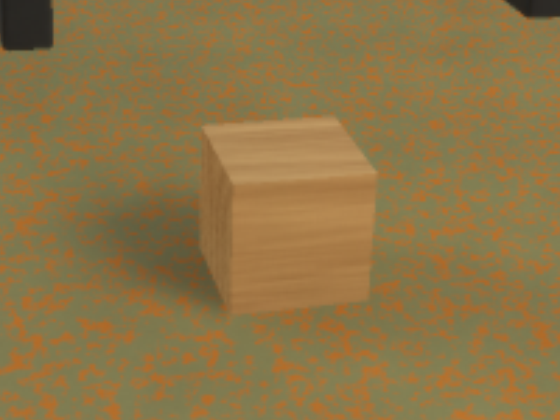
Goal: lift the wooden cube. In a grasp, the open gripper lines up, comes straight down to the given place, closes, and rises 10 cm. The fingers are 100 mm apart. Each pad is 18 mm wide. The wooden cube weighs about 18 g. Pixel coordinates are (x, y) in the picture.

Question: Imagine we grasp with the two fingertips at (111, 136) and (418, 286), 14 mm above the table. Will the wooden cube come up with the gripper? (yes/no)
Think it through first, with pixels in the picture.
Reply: Way in: clear.
The fingers overlap it by 17 mm from their tips.
Width at the pads: 40 mm
Once gripped, the pads press on it head-on.
Weight: about 18 g
Center of mass: (284, 212), 1 mm horizontally from the middle of where it's gripped
The pads can hold that.
Answer: yes
